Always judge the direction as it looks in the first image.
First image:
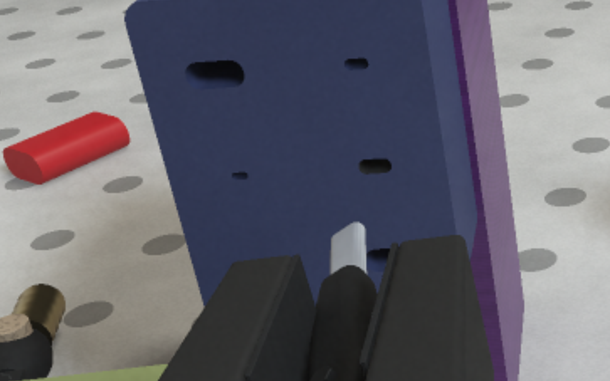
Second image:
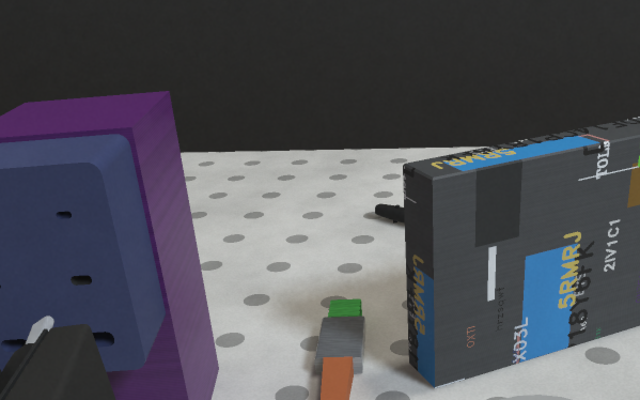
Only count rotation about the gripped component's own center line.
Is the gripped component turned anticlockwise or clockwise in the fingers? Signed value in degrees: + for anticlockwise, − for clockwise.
24

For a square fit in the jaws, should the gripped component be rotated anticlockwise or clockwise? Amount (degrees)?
24° clockwise
